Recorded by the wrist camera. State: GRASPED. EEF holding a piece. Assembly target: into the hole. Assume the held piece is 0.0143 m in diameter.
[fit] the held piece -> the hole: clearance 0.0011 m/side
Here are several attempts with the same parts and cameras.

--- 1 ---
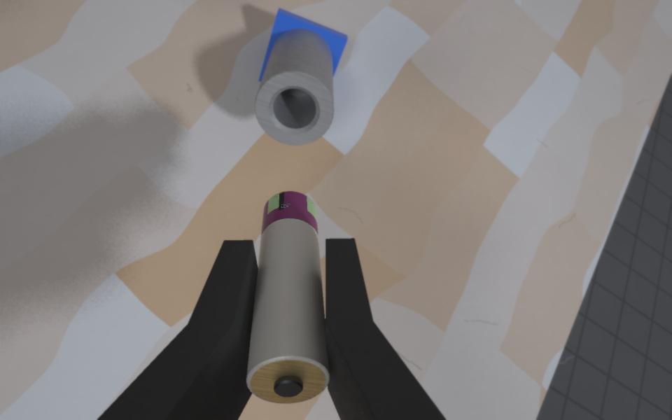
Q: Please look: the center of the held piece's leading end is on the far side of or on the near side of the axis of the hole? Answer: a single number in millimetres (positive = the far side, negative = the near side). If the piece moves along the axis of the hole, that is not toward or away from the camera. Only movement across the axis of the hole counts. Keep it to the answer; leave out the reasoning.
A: 2.9
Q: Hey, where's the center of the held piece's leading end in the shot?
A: [290, 212]
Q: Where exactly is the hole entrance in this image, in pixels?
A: [294, 110]
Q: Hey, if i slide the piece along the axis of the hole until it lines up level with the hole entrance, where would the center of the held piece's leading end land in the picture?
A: [300, 118]

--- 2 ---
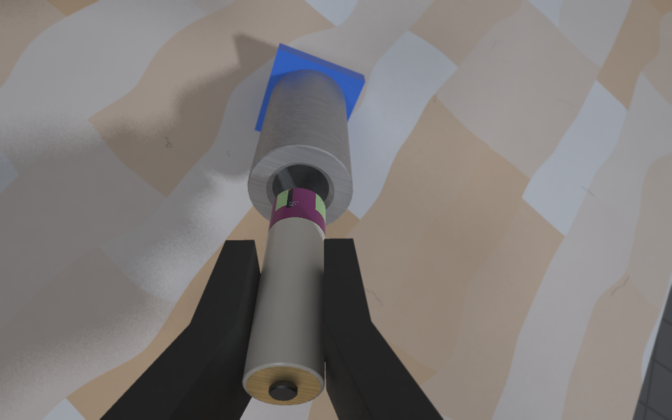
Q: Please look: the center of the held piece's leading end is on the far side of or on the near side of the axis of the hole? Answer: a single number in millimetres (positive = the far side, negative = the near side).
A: 0.0
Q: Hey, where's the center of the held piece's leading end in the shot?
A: [299, 208]
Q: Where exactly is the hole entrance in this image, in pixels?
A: [300, 191]
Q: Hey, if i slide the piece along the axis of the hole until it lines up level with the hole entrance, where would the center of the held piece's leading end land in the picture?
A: [300, 191]
